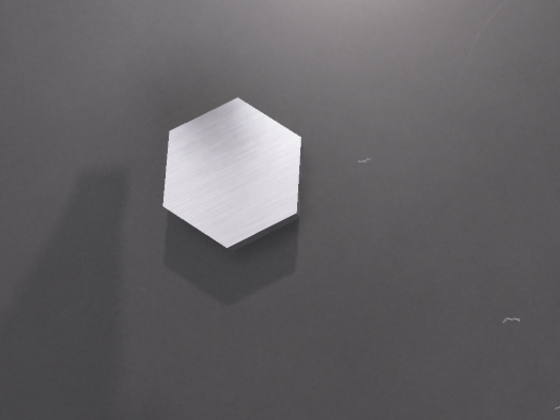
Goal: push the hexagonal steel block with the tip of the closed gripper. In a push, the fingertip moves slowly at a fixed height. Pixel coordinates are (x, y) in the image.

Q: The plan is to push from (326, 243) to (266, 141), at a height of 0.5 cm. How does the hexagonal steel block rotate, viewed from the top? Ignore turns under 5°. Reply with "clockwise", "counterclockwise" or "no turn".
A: counterclockwise
